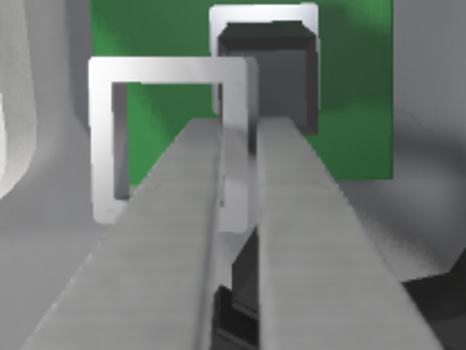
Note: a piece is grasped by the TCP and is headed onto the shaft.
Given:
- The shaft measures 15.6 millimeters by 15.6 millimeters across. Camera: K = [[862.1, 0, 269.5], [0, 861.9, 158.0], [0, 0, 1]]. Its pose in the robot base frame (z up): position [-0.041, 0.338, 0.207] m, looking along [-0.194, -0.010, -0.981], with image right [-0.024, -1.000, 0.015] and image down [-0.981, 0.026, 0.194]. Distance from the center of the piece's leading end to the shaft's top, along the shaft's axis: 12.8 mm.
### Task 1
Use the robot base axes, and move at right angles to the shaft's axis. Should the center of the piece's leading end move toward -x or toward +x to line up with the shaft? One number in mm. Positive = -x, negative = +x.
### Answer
-5

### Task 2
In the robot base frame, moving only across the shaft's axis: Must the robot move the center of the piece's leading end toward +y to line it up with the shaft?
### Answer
no

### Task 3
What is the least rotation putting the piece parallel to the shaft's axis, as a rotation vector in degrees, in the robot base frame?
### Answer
[19, -4, 0]

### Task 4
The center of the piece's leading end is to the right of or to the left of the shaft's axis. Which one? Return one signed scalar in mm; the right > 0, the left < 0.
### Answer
-13

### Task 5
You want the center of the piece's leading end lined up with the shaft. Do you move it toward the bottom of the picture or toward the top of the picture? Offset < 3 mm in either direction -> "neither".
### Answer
up

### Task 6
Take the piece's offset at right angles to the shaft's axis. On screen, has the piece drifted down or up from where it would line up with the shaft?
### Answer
Down

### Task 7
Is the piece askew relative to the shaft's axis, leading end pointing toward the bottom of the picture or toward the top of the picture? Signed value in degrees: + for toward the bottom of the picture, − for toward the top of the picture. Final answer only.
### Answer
3.8

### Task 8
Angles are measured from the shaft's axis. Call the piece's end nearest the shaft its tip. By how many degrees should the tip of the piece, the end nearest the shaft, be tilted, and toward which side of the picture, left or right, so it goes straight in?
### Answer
19.5° to the left

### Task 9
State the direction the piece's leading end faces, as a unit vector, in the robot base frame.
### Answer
[-0.07, -0.33, -0.94]
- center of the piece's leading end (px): (180, 140)
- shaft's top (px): (268, 88)
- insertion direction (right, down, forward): [-0.01, -0.19, 0.98]
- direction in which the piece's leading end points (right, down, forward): [0.32, -0.12, 0.94]
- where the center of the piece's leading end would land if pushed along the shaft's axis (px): (187, 125)
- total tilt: 19.9°
